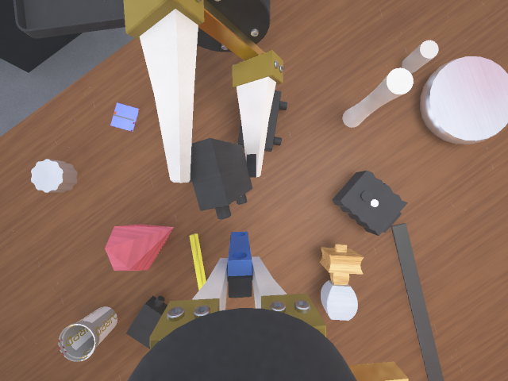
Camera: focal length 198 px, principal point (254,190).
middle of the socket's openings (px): (239,243)
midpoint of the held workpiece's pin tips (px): (234,209)
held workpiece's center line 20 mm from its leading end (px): (227,181)
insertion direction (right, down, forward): [0.01, 0.99, 0.11]
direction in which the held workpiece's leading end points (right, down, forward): [0.24, 0.97, 0.11]
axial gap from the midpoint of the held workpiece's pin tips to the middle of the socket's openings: 24.5 mm
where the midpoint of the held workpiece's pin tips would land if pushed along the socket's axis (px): (235,243)
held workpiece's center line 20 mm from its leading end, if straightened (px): (234,180)
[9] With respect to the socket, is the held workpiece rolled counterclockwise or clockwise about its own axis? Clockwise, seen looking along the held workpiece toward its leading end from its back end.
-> clockwise
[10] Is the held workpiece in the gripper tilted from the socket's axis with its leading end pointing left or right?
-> right
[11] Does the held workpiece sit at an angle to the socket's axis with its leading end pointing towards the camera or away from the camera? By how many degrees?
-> 1° towards
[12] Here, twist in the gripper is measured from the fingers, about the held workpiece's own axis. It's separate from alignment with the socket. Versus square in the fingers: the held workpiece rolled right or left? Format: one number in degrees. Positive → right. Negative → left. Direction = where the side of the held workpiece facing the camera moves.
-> 21
